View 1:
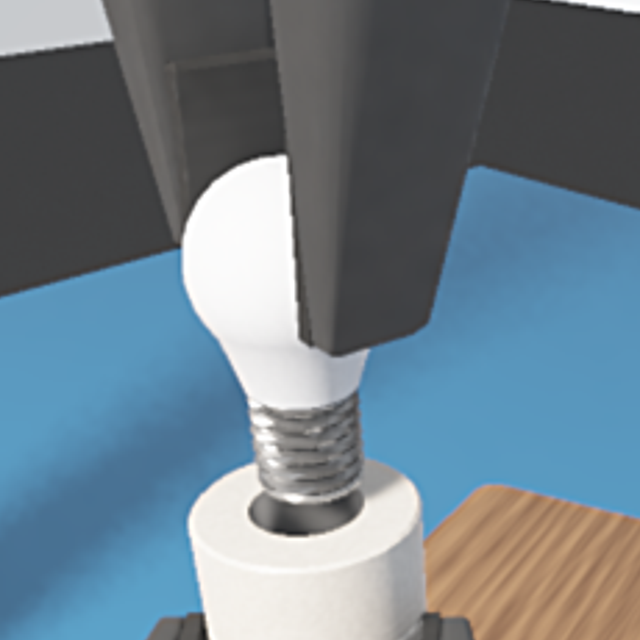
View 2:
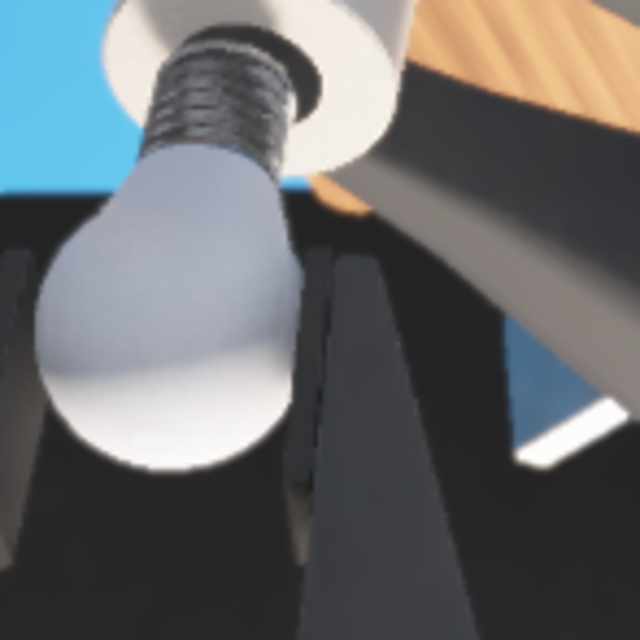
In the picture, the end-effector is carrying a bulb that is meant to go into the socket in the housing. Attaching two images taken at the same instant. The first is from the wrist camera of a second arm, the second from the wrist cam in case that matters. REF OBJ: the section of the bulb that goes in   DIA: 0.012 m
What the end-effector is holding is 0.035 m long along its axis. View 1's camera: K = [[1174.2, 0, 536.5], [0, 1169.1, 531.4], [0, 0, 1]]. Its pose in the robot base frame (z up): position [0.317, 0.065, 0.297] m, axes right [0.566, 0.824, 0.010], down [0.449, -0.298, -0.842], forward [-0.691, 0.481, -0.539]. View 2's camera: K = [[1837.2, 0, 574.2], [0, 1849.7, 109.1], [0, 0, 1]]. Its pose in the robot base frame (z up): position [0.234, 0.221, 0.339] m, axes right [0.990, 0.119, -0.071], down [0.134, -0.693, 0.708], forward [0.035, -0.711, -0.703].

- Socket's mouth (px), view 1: (306, 506)
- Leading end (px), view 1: (312, 476)
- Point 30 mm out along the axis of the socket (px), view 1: (275, 243)
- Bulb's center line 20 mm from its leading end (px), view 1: (295, 310)
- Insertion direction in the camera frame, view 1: [-0.01, 0.84, 0.54]
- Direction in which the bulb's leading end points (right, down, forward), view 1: [-0.02, 0.81, 0.58]
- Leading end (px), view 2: (227, 86)
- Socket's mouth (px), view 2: (248, 79)
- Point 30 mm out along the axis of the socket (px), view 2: (168, 362)
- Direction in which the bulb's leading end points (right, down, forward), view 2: [0.02, -0.73, 0.69]
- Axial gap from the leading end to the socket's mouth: 3 mm
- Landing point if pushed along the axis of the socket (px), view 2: (233, 64)
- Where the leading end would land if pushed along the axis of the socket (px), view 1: (314, 497)
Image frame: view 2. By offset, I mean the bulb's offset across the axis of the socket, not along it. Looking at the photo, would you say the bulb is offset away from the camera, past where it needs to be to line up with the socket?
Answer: No
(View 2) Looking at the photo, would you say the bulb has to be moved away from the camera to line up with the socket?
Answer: Yes
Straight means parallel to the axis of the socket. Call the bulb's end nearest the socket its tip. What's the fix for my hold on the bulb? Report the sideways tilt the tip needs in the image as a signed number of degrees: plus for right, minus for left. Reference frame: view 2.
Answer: 3°
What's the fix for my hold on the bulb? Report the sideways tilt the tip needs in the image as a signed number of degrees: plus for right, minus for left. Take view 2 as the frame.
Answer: 3°
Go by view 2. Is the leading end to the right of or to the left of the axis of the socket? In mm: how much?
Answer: 2 mm left
